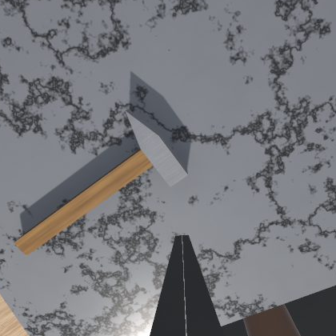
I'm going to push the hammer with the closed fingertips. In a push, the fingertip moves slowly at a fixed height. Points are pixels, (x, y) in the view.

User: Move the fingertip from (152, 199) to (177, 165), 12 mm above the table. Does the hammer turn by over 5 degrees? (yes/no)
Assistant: yes
